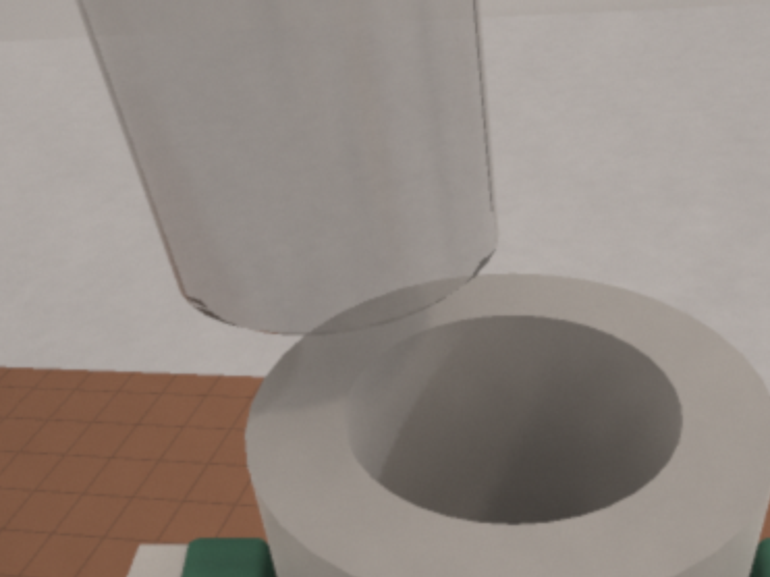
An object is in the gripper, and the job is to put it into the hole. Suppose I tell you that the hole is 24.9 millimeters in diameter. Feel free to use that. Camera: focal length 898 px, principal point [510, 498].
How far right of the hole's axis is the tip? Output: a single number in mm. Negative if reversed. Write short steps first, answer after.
Tip at [341, 256], hole at [513, 405]
Gap along the axis ≈ 7.4 mm
Pushed straight in, it lands at [353, 339]
Its miss has a component of 154.0 px left
Scale that way ≈ 12.96 px/mm
Offset = 154.0 / 12.96 = 11.9 mm
Final answer: -11.9

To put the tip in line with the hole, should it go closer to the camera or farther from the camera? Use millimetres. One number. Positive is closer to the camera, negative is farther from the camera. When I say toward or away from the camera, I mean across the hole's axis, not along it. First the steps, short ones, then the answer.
Tip at [341, 256], hole at [513, 405]
Gap along the axis ≈ 7.4 mm
Pushed straight in, it lands at [353, 339]
Its miss has a component of 76.1 px farther from the camera
Scale that way ≈ 7.52 px/mm
Offset = 76.1 / 7.52 = 10.1 mm
Final answer: 10.1

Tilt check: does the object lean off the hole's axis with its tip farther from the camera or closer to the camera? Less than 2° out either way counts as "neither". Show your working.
If it were straight, the object would be seen about 62° from end-on
It's seen about 63° from end-on
Its rear end leans 63 - 62 = 1° farther from the camera, so its tip points closer to the camera
Final answer: neither

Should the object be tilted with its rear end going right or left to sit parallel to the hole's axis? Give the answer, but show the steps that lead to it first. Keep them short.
Tip at [341, 256]
10 mm back along its center line: [312, 121]
If it were straight, that would be at [322, 121]
The difference has a component of 9.9 px left
At about 14.95 px/mm, that's 9.9 / 14.95 = 0.7 mm
Its rear end leans asin(0.7 / 10) = 4° that way, so its tip points right
Final answer: right
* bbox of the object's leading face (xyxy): [198, 193, 483, 335]
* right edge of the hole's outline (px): [677, 394]
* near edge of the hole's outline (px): [534, 523]
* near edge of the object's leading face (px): [336, 333]
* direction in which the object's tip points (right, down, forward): [0.07, 0.73, 0.68]
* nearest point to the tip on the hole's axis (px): [513, 319]
